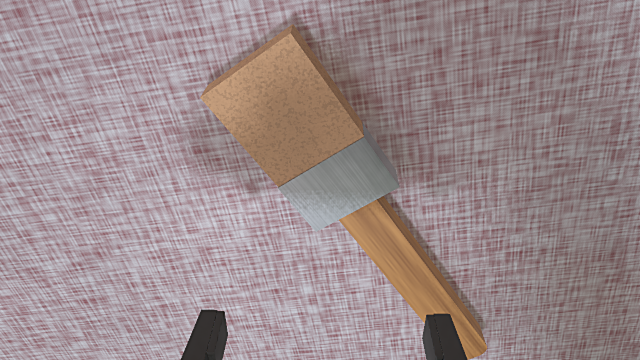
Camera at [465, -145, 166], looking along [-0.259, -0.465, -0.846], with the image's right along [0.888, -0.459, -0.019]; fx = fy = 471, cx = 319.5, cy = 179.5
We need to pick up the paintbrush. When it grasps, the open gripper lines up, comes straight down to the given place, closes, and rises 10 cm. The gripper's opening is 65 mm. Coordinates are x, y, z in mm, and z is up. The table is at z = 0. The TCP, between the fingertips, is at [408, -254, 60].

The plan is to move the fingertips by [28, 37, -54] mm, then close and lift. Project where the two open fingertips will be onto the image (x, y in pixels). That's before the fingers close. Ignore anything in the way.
[261, 125] and [435, 127]

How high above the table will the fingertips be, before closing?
6 mm

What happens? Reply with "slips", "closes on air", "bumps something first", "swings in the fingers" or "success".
bumps something first

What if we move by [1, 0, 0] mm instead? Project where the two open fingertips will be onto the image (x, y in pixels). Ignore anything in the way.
[228, 321] and [425, 325]

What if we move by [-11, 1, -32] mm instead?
[218, 265] and [383, 267]

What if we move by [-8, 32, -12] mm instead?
[158, 241] and [358, 244]
